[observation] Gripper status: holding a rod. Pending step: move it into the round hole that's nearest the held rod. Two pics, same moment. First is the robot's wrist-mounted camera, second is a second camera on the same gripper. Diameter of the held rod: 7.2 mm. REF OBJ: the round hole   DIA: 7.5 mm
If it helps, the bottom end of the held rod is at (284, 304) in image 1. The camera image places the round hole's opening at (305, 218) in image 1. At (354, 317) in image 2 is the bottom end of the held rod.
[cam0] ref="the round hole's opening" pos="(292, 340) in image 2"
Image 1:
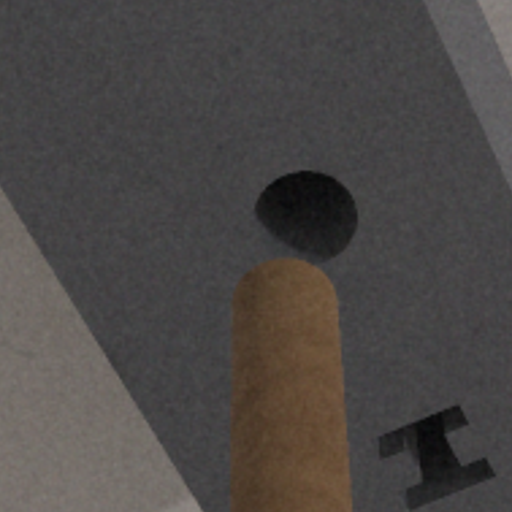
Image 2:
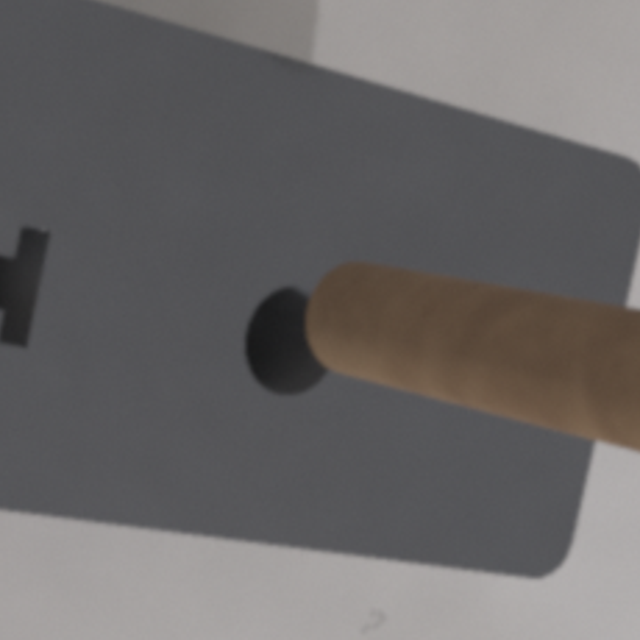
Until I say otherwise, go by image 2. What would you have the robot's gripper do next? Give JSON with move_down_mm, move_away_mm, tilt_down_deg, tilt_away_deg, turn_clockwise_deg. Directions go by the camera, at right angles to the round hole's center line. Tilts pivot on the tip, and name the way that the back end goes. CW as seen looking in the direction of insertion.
{"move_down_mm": 2.4, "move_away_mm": 1.4, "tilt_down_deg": 0, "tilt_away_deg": 0, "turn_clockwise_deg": 0}
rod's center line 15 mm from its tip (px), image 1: (288, 423)
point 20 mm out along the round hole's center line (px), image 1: (312, 364)
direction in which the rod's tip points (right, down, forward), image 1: [0.00, -0.58, 0.81]
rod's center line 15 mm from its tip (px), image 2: (502, 350)
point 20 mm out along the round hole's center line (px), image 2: (473, 386)
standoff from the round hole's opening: 8.4 mm
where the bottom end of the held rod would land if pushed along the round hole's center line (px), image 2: (283, 302)
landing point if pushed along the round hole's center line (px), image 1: (282, 247)
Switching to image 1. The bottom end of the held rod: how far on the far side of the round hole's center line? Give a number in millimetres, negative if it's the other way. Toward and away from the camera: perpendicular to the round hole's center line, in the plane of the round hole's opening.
+2.2
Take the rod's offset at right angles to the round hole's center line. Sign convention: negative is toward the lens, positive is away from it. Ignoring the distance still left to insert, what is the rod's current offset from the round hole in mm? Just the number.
2.2
